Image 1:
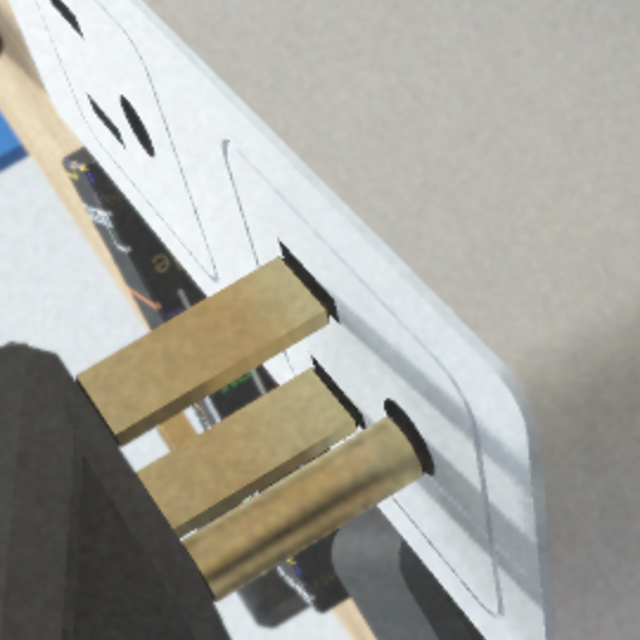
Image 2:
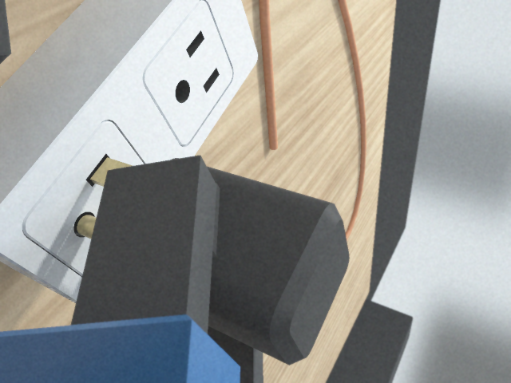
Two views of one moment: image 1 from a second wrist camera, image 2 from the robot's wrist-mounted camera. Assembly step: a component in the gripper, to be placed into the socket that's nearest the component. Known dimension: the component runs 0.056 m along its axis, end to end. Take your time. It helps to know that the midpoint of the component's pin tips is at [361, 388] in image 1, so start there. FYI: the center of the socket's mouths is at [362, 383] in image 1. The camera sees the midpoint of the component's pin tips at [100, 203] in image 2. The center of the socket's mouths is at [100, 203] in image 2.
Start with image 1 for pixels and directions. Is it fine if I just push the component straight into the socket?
Yes. It's lined up and straight, so push it straight in.
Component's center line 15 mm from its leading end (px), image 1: [178, 499]
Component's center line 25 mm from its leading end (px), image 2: [185, 236]
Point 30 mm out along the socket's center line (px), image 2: [205, 244]
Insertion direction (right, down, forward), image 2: [-0.86, -0.26, 0.45]
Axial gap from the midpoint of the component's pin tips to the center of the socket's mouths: 0.2 mm
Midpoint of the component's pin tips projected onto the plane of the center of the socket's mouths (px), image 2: [99, 203]
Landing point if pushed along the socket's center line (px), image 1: [364, 387]
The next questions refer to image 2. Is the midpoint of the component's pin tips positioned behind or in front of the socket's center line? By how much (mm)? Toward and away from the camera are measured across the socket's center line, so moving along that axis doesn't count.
0.3 mm in front
